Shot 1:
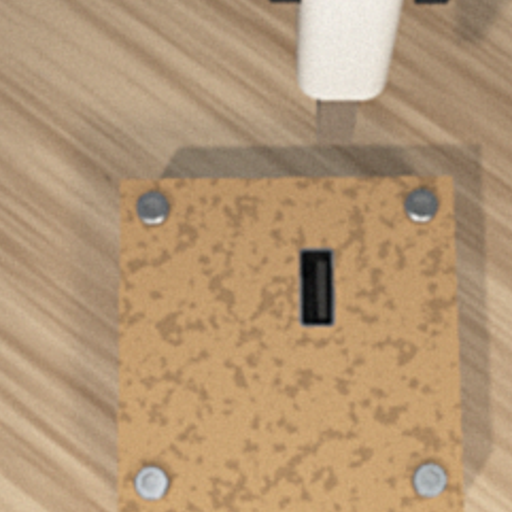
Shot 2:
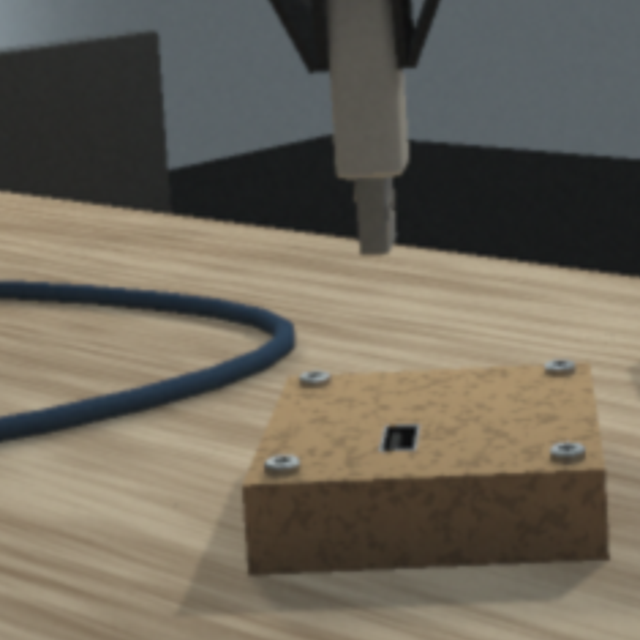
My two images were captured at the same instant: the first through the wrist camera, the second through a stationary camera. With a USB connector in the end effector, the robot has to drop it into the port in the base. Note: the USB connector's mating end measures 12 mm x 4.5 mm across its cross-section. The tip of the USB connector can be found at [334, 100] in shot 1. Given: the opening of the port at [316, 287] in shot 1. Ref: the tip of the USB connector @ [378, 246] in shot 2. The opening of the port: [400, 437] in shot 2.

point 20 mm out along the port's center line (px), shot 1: [323, 233]
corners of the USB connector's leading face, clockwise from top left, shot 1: [316, 56], [351, 56], [351, 145], [316, 145]
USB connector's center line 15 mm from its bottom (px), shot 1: [343, 20]
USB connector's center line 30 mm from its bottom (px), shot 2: [366, 51]
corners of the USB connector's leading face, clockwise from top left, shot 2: [367, 239], [396, 237], [389, 255], [359, 256]
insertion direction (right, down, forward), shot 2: [0.05, 0.99, 0.11]
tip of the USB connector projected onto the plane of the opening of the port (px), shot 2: [390, 461]
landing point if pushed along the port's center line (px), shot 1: [320, 221]

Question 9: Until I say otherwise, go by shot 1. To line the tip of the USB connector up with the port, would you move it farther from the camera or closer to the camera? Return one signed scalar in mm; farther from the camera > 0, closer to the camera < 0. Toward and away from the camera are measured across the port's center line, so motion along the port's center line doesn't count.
-11

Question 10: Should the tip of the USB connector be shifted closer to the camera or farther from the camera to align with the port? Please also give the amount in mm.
closer, 11 mm

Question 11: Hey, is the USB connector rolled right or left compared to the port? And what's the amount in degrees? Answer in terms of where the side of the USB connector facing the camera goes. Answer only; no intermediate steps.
left, 1°

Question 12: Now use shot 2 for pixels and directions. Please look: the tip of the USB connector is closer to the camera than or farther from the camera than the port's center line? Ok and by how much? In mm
closer, 11 mm

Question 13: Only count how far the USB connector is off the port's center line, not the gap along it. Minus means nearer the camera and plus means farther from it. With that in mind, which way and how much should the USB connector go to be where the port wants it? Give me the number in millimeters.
+11 mm
